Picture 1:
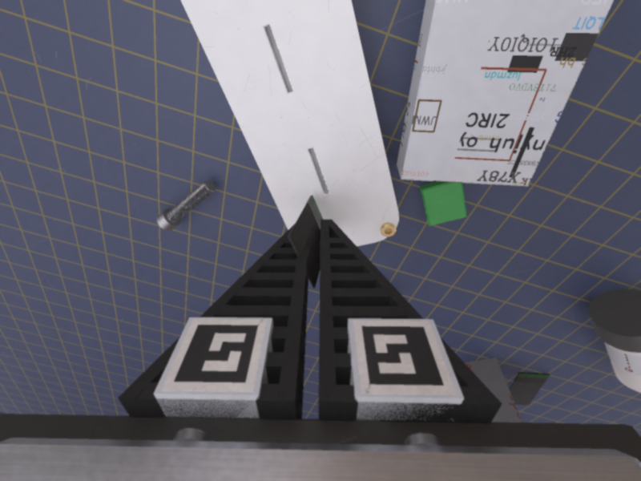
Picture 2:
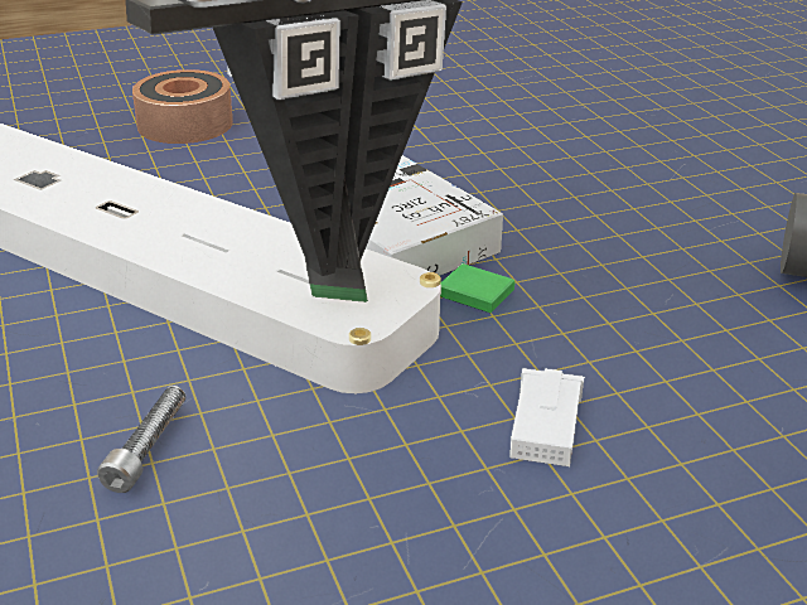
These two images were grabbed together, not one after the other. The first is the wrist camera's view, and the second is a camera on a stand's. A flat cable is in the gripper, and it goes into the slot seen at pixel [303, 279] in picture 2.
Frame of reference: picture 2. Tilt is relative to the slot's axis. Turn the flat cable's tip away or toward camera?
away
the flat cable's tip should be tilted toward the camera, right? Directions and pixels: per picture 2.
no
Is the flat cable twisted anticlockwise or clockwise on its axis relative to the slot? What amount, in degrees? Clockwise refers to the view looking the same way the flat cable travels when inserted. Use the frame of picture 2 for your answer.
anticlockwise, 6 degrees
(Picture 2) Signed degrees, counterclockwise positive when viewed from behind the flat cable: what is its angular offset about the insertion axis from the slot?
+6
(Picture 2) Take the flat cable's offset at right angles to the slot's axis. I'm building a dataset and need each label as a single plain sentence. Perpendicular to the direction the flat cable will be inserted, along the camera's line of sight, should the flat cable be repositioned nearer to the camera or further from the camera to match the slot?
It should be repositioned further from the camera.
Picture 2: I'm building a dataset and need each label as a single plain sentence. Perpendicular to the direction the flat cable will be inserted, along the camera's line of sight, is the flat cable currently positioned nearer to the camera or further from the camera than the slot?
It is positioned nearer to the camera.
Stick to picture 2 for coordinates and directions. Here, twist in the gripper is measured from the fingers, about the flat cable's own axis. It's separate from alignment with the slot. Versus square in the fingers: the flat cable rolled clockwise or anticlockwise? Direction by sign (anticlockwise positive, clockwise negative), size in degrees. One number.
23
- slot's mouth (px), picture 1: (319, 172)
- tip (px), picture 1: (320, 215)
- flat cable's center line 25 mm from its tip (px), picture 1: (309, 242)
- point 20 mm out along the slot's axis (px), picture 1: (313, 198)
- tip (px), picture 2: (339, 298)
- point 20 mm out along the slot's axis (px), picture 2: (300, 218)
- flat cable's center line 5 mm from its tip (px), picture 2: (336, 282)
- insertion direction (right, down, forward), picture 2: [0.00, 0.85, 0.53]
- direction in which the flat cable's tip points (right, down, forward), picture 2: [0.15, 0.89, 0.42]
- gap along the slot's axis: 2 mm
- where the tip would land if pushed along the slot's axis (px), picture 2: (339, 304)
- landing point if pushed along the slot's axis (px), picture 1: (320, 213)
